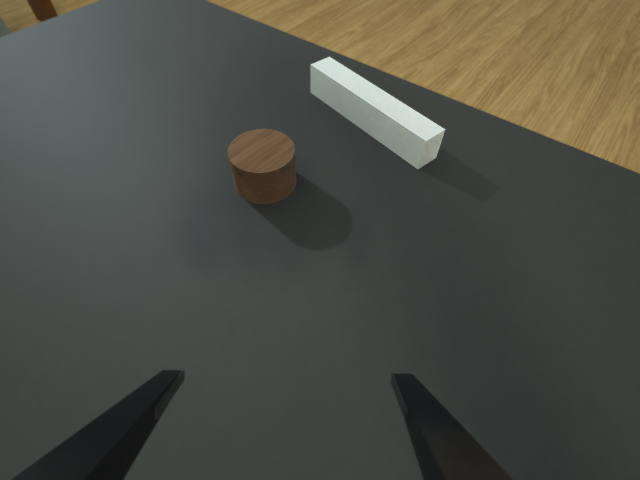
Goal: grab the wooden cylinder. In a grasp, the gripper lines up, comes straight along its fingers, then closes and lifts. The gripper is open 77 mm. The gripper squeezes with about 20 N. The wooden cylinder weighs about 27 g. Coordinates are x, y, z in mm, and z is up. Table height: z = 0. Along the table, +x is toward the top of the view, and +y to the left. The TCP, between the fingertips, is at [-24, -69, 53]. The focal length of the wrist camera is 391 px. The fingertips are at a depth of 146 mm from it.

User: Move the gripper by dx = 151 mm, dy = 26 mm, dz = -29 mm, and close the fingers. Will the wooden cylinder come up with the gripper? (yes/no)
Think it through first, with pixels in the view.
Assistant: Open fingertips: [204, 159] and [319, 162]
Their height above the table: 24 mm
Way in: clear.
The fingers overlap it by 10 mm from their tips.
Width at the pads: 43 mm
Once gripped, the pads press on it about 10° from head-on.
Weight: about 27 g
Center of mass: [263, 166]
The pads can hold that.
Answer: yes

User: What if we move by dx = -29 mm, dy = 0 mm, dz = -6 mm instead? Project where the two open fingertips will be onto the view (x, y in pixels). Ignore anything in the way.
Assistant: [171, 467] and [397, 470]

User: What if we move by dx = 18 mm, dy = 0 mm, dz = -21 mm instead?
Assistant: [205, 349] and [379, 352]

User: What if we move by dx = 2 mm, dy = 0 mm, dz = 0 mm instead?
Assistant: [185, 369] and [390, 372]

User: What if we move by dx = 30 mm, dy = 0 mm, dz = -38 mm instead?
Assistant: [217, 338] and [371, 341]
